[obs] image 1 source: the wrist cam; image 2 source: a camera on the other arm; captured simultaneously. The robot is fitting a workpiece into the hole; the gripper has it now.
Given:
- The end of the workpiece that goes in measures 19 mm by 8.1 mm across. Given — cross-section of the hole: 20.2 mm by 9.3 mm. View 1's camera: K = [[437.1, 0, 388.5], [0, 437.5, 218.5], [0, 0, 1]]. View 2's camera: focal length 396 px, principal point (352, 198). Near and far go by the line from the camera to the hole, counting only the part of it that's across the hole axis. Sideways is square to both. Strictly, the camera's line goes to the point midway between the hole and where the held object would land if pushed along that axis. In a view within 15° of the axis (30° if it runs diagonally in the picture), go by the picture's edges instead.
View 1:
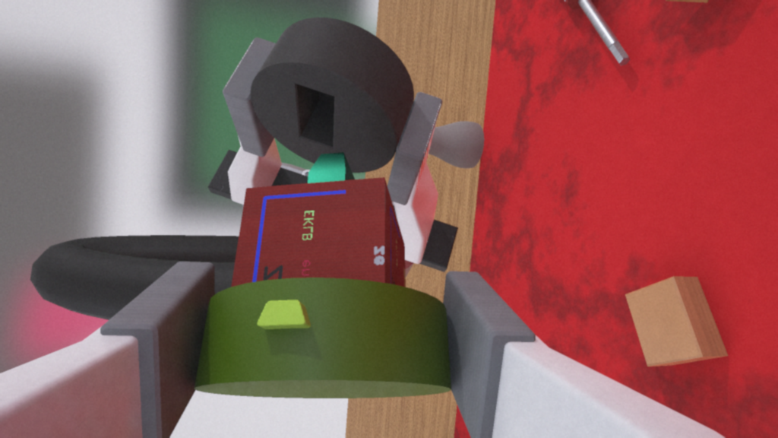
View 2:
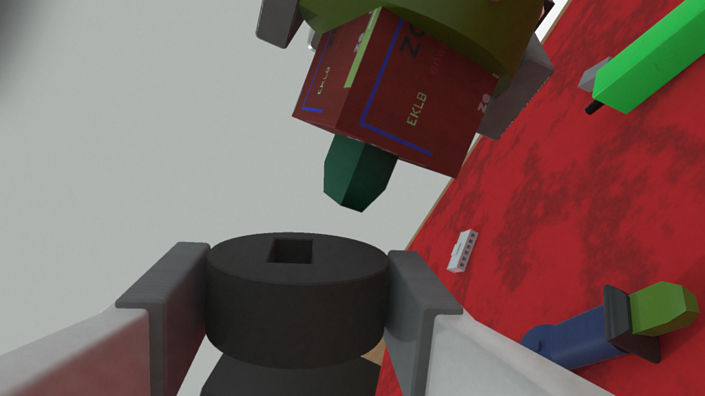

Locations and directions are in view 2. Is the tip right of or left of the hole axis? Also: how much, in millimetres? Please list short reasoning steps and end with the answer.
Tip at (341, 201), hole at (292, 249)
Gap along the axis ≈ 11.4 mm
Pushed straight in, it lands at (338, 250)
Its miss has a component of 45.5 px right
Scale that way ≈ 4.4 px/mm
Offset = 45.5 / 4.4 = 10.3 mm
=> right, 10.3 mm
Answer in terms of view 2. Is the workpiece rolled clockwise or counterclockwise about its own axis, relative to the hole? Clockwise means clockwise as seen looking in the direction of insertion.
counterclockwise
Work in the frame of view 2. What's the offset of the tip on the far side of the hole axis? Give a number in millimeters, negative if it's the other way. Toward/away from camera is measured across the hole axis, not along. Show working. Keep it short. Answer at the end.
View 2: tip at (341, 201), hole at (292, 249)
View 1: tip at (338, 167), hole at (315, 118)
Let g be the gap along the axis, d the offset away from view 2's camera, and s the offset to the right in view 2
s ≈ 10.3 mm
In view 2 it looks 11.0 mm out along the axis: 0.96 g + 0.27 d - 0.02 s = 11.0
In view 1 it looks 7.5 mm out along the axis: 0.82 g - 0.56 d - 0.15 s = 7.5
Solving: g = 11.5 mm, d = 0.7 mm
=> +0.7
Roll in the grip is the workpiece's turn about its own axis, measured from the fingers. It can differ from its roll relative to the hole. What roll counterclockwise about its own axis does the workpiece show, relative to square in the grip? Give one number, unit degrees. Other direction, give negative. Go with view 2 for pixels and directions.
+16
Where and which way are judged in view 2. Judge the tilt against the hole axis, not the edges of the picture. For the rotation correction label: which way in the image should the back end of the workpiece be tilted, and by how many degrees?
Left, 18°
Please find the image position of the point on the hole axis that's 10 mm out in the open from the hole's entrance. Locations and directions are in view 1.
(300, 149)
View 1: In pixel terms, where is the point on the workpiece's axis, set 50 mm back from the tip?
(327, 391)
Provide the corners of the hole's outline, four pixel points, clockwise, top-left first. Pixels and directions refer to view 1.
(296, 84), (334, 97), (332, 148), (300, 137)
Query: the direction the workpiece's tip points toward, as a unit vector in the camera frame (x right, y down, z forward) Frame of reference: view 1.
[-0.01, -0.91, 0.42]
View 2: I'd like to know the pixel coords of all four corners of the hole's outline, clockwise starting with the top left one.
(275, 237), (312, 239), (314, 263), (267, 262)
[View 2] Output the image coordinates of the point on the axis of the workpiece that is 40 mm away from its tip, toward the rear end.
(409, 30)
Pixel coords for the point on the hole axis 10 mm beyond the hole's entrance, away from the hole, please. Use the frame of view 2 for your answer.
(295, 205)
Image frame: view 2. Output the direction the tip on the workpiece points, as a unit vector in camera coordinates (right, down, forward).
[-0.37, 0.92, 0.10]
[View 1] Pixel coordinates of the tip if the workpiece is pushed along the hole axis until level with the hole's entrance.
(354, 131)
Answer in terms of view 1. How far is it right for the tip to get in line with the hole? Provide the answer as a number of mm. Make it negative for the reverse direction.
-10.0
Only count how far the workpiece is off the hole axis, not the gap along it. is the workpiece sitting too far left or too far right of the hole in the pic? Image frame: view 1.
too far right
